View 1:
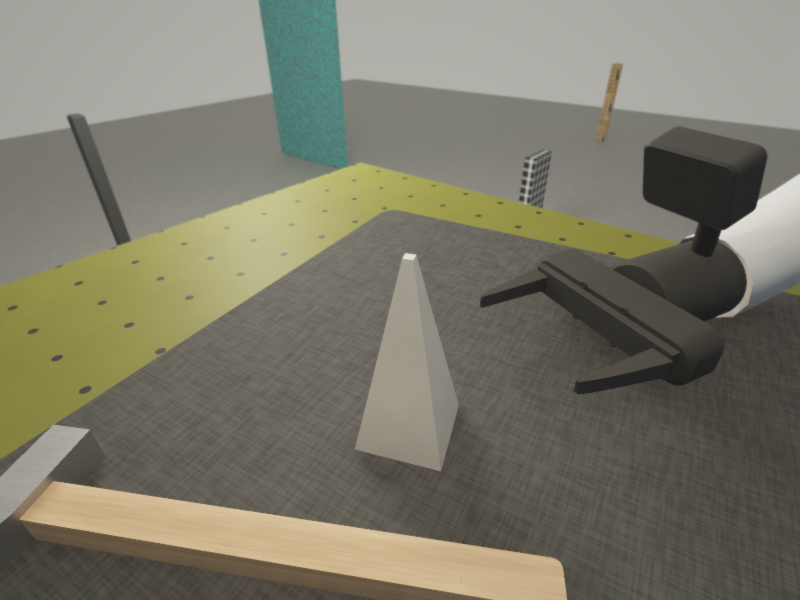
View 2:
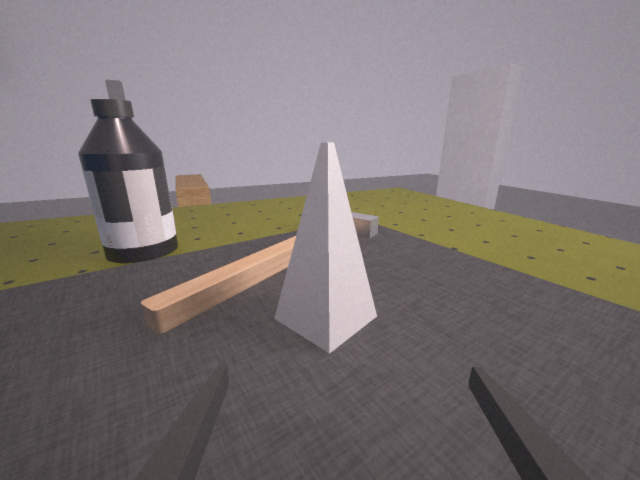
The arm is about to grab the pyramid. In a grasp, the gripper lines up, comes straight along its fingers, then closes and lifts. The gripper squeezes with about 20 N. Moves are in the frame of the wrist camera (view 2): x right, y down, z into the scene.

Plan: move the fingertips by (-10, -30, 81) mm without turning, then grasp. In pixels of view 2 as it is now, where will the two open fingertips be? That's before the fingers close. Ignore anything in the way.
(251, 270) and (389, 270)

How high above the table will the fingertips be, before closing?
31 mm

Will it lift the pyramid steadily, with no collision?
Yes

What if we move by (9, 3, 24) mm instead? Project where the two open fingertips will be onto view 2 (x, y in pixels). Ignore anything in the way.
(264, 355) and (463, 356)
